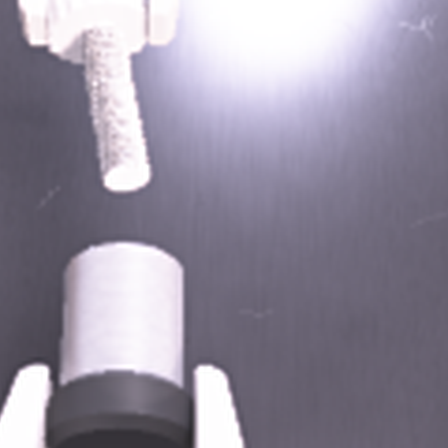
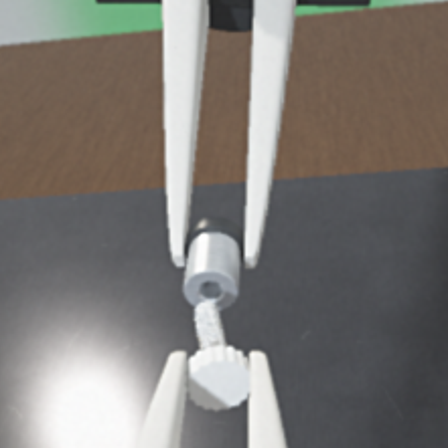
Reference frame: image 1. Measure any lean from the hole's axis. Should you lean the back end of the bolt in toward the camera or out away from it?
away

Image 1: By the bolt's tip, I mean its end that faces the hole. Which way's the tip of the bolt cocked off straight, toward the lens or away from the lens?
Away

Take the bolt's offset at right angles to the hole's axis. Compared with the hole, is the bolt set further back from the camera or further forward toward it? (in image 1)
Further forward

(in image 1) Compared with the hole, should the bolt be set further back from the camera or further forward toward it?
Further back

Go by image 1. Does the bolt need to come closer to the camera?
No.

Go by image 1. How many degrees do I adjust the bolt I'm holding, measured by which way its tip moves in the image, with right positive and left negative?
-10°

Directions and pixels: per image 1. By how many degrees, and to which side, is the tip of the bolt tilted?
10° to the right

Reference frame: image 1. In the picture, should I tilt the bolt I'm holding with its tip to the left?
Yes
